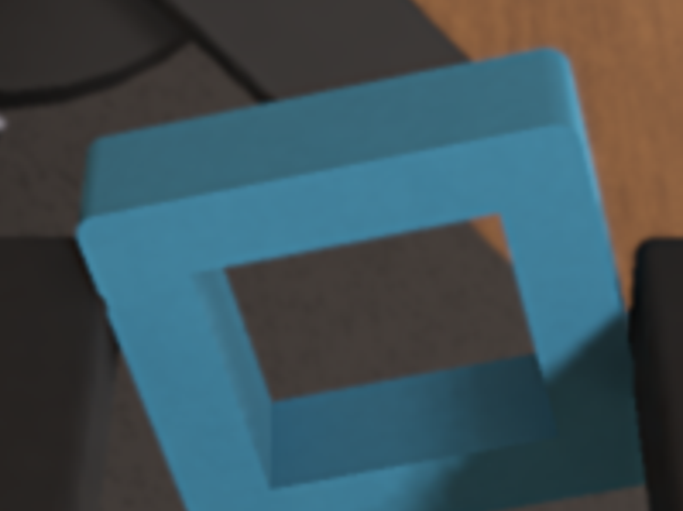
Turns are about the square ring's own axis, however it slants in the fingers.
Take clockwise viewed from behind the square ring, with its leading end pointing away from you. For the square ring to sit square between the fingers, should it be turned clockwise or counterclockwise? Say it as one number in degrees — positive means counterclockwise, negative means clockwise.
-13.4
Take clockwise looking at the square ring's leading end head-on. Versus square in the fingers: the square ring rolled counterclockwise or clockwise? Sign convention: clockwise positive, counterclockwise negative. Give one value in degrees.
13.4
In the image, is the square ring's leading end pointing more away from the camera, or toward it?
Away
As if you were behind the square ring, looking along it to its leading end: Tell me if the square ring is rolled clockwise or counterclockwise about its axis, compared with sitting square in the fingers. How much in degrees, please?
Counterclockwise, 13.4°
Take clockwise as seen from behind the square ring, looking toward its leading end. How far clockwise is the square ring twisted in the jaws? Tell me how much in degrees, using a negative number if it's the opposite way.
-13.4
